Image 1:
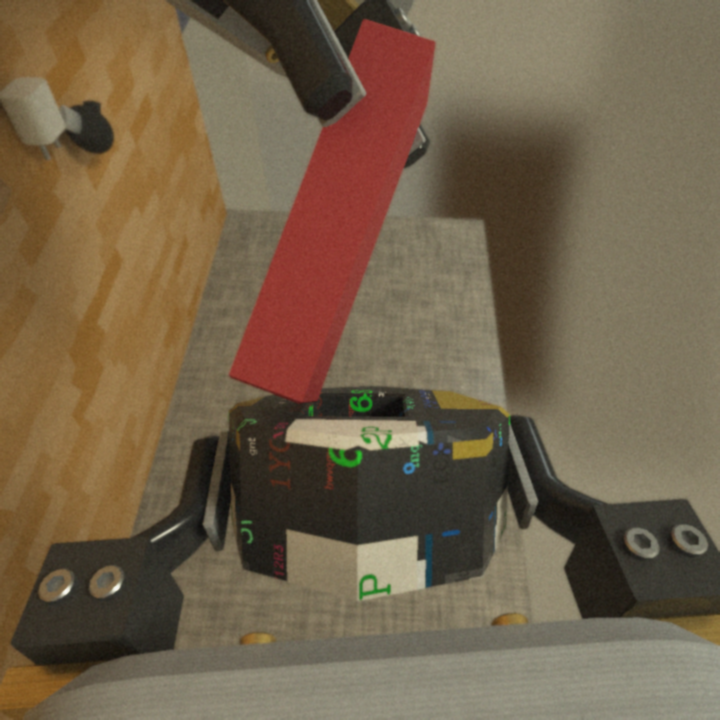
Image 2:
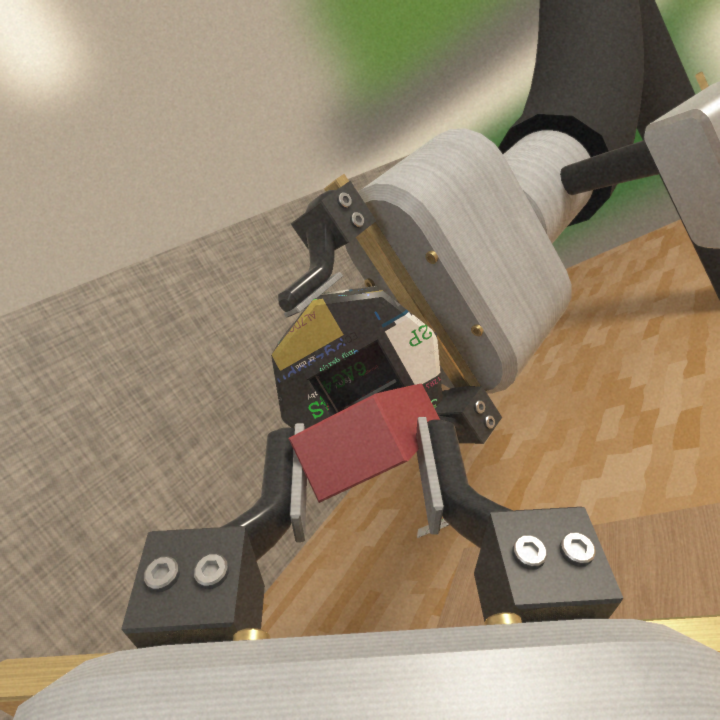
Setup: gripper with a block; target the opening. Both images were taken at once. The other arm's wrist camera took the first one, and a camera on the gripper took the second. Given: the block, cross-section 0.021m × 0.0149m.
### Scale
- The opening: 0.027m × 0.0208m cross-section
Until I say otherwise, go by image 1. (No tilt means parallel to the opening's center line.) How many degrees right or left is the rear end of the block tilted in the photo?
21° right.
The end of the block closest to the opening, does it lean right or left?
It leans left.
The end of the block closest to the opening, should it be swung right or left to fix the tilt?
It should be swung right.
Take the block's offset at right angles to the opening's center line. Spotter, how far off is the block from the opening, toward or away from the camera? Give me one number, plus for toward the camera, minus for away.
+6.7 mm
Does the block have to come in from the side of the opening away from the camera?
No
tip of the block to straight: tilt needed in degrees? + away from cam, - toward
+6°
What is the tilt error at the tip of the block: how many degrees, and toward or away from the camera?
6° toward the camera
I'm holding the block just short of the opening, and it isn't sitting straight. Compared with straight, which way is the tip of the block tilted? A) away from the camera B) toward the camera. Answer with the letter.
B
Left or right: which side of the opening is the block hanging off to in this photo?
left
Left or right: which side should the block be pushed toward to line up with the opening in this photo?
right
